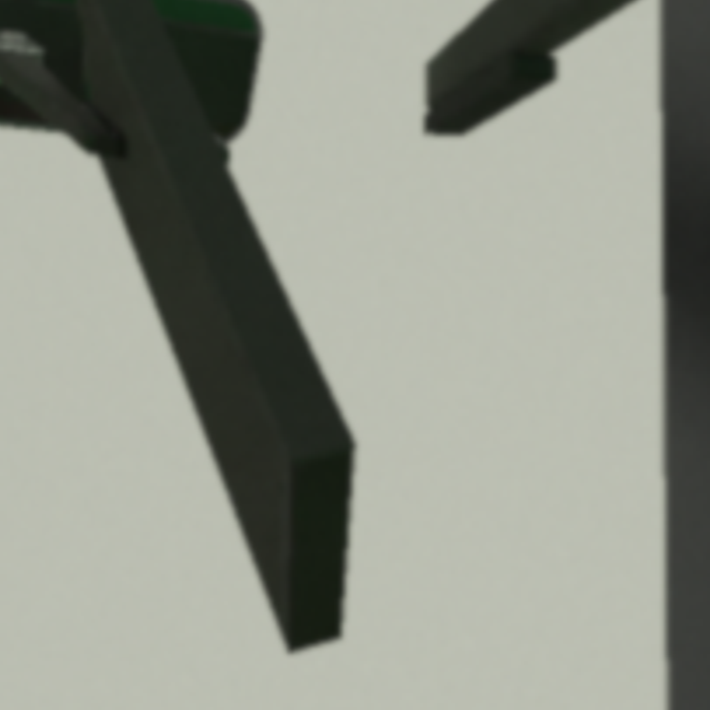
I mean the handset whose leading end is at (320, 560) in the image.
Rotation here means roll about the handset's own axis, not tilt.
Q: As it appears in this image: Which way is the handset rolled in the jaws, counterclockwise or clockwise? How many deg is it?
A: 18 degrees counterclockwise
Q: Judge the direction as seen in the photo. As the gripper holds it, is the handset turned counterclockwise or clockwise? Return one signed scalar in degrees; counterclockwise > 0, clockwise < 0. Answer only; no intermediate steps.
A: 18
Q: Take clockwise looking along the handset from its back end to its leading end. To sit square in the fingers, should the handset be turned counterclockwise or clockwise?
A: Counterclockwise
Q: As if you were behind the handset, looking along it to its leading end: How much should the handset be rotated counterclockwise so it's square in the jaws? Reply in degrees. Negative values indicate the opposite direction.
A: 18
